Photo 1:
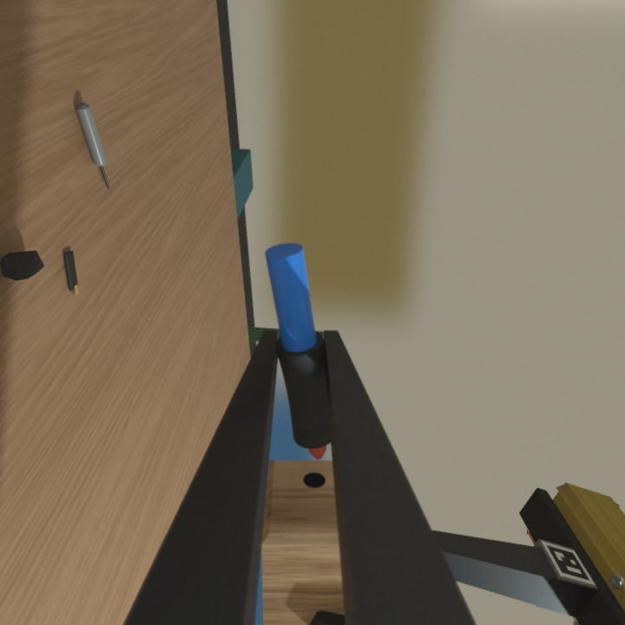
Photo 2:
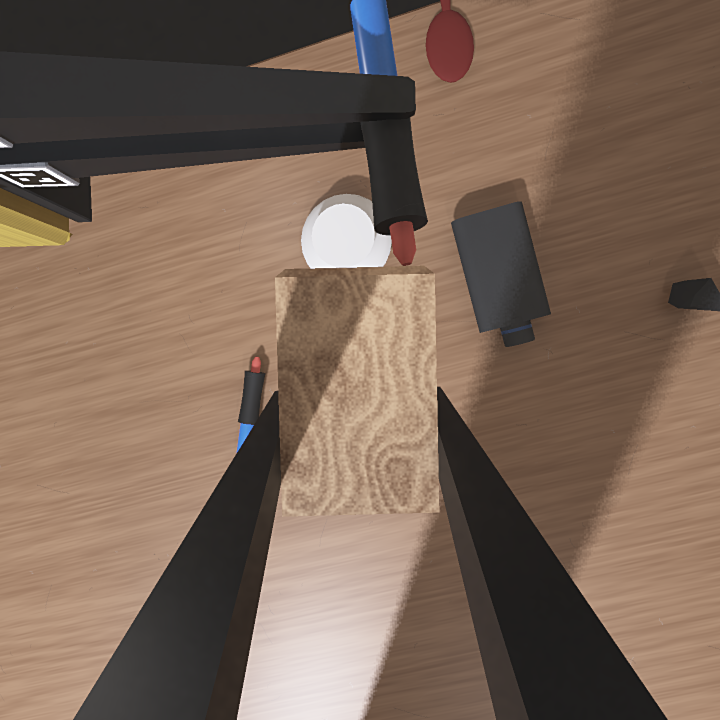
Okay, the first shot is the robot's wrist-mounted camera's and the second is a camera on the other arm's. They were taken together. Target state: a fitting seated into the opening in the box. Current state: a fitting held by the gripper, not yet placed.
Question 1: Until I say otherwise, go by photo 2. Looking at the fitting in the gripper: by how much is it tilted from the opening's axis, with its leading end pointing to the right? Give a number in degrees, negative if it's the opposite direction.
7

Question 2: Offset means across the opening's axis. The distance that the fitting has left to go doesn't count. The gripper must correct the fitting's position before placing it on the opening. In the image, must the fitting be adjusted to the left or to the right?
To the left

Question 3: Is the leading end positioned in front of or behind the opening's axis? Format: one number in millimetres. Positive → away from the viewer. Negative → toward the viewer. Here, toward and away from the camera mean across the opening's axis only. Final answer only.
-0.9

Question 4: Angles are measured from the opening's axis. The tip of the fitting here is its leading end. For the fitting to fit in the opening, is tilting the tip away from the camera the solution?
Yes

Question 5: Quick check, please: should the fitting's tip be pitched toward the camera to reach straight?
No

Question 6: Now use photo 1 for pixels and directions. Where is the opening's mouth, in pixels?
(314, 480)

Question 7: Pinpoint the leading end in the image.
(318, 456)

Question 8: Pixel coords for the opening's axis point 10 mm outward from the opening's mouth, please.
(315, 451)

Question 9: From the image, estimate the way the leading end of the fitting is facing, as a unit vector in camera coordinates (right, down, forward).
[0.13, 0.87, 0.48]

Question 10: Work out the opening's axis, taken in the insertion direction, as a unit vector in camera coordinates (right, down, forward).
[-0.03, 0.92, 0.38]

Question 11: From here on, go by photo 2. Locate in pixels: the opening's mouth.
(377, 277)

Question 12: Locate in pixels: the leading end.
(406, 264)

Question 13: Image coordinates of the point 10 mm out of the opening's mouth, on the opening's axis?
(376, 235)

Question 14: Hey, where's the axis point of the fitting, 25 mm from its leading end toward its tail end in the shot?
(391, 163)

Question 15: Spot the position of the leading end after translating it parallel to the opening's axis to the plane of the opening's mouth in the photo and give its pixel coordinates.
(406, 276)

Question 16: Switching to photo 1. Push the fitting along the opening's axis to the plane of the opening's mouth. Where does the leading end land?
(318, 464)

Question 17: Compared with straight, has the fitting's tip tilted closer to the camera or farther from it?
Farther from the camera.
